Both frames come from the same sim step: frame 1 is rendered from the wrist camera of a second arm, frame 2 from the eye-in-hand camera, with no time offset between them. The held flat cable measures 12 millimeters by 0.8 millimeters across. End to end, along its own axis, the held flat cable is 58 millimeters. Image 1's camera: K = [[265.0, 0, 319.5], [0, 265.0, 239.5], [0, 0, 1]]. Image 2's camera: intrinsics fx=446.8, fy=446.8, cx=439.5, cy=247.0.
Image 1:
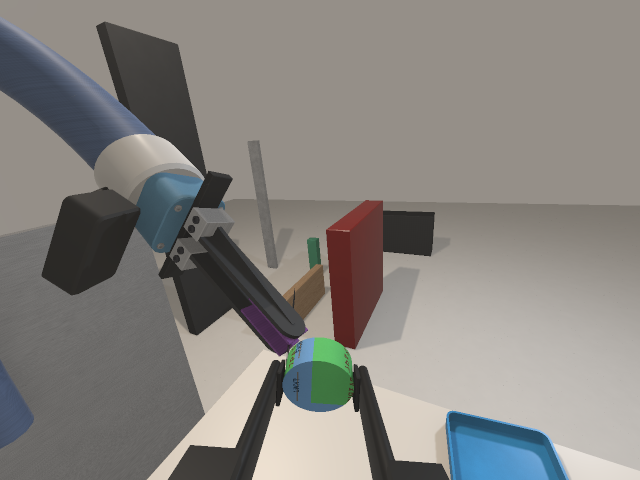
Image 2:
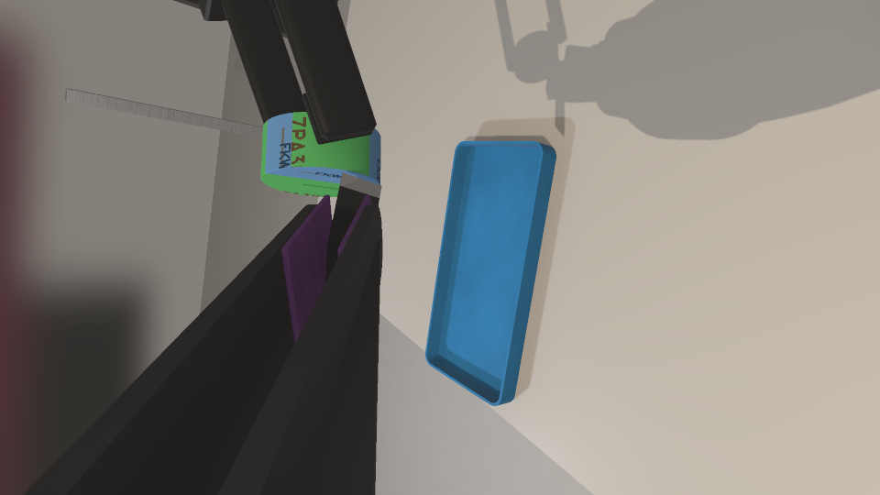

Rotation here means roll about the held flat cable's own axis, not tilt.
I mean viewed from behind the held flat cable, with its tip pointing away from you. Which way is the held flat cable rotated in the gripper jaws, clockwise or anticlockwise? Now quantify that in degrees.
30° clockwise
